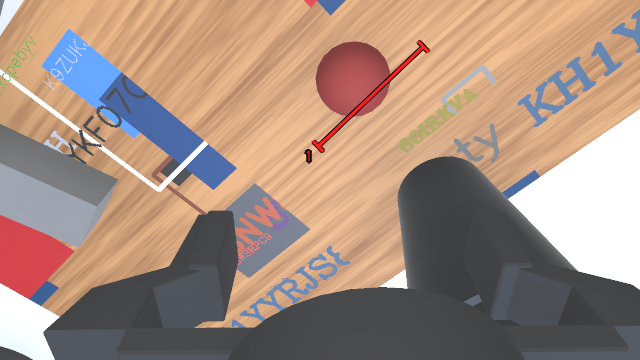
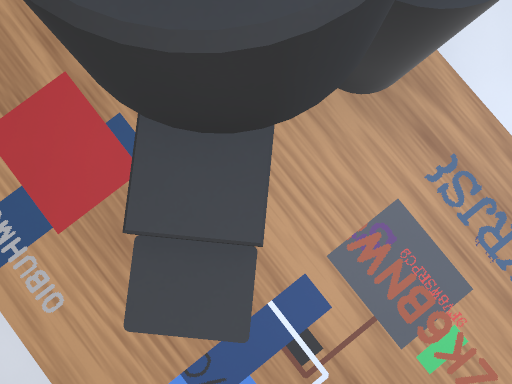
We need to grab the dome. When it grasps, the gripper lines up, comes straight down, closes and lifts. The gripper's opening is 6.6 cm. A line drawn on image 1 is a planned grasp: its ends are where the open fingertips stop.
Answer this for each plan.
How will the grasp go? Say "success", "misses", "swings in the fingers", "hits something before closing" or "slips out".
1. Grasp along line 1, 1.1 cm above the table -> slips out
